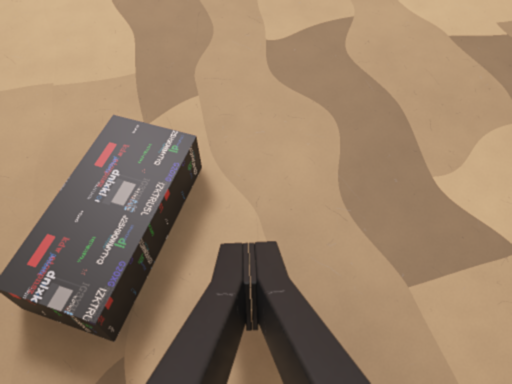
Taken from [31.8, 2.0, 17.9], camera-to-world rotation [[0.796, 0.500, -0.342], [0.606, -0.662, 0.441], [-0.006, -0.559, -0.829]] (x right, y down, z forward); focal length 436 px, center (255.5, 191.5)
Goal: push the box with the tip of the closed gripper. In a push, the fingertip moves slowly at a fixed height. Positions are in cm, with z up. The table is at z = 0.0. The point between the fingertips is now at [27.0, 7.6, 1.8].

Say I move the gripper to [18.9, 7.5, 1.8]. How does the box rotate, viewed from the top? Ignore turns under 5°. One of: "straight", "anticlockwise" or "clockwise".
anticlockwise

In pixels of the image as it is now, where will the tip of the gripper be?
[108, 168]

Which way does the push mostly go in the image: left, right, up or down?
left
